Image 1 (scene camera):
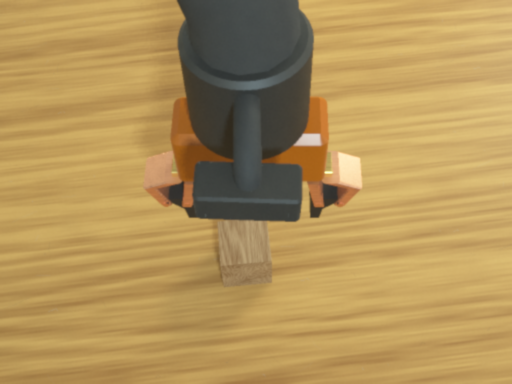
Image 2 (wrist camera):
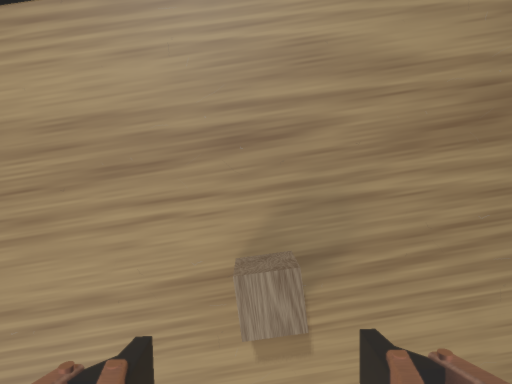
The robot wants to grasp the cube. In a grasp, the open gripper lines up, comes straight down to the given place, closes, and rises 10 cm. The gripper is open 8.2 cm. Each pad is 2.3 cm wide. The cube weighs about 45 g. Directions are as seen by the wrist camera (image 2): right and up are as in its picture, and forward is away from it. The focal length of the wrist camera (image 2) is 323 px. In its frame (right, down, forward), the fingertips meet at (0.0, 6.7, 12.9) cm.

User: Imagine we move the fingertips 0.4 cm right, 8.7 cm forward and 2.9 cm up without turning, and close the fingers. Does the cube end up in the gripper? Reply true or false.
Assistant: false

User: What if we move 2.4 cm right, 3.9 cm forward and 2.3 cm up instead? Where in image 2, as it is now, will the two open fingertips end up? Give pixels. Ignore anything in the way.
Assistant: (223, 278) and (380, 274)

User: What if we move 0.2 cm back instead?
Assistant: (151, 366) and (361, 359)

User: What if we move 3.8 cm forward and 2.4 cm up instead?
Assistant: (176, 278) and (336, 273)

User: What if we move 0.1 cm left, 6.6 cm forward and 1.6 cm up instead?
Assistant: (186, 278) and (322, 274)

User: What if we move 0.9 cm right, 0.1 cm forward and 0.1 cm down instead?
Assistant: (175, 365) and (380, 358)
